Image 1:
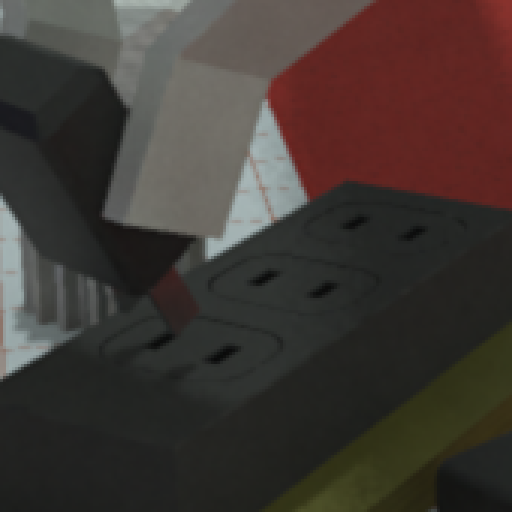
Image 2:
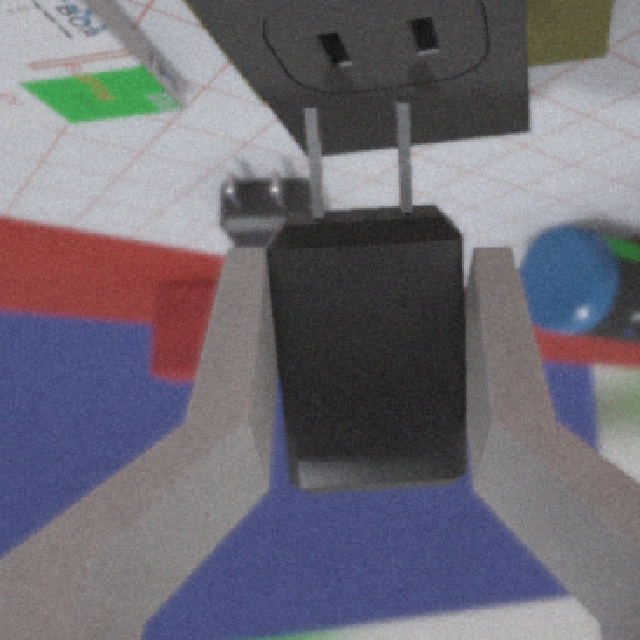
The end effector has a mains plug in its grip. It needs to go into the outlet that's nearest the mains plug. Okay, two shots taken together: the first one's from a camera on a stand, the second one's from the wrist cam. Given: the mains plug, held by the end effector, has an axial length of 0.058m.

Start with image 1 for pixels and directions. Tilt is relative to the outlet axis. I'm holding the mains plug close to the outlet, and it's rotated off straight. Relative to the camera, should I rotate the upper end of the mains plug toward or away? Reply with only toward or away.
away

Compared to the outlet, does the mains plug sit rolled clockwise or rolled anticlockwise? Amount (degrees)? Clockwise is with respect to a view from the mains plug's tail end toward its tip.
Clockwise, 13°

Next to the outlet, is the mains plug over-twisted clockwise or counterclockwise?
clockwise

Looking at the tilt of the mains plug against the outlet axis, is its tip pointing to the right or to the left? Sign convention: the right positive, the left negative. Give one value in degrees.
21

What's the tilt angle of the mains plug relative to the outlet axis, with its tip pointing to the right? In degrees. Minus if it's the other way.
21

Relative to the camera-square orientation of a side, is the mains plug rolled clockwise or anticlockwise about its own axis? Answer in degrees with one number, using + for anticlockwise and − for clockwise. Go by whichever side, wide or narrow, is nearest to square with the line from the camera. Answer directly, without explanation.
24
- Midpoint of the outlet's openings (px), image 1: (191, 347)
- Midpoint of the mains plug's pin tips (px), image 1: (161, 312)
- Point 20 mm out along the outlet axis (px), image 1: (186, 238)
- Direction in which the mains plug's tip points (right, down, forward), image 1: [0.34, 0.69, 0.64]
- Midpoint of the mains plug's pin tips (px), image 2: (356, 102)
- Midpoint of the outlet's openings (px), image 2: (378, 44)
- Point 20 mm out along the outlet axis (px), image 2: (380, 180)
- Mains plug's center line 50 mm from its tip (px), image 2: (375, 425)
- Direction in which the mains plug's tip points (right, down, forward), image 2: [-0.06, -0.95, -0.29]
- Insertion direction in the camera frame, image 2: [-0.01, -0.97, 0.23]
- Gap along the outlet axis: 6.7 mm
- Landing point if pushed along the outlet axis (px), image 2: (355, 59)
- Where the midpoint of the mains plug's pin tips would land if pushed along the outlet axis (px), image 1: (163, 348)

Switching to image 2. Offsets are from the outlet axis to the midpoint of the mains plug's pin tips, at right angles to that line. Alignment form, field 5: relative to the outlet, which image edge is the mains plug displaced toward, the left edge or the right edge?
Left edge

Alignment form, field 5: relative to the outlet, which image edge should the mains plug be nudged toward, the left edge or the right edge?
Right edge
